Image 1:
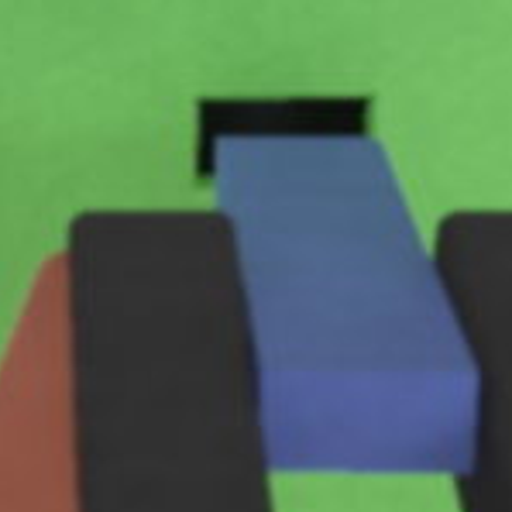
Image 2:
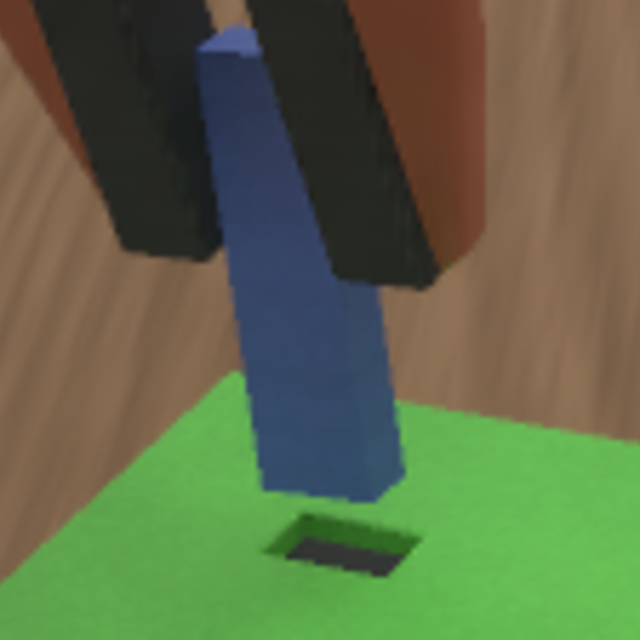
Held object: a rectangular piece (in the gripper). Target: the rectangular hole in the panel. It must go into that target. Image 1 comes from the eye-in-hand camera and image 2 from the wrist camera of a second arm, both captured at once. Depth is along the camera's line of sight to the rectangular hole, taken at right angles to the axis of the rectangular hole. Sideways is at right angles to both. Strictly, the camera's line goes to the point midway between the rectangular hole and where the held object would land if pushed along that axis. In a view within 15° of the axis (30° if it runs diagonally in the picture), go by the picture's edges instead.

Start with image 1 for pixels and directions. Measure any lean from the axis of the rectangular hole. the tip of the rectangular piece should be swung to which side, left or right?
left
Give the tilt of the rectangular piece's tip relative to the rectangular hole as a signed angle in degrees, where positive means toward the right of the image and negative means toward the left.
+2°
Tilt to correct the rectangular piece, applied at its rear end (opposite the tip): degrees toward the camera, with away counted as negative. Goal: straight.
-5°
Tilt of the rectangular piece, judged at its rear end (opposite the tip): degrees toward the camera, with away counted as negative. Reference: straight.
5°
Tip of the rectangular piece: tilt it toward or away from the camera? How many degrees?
Toward, 5°
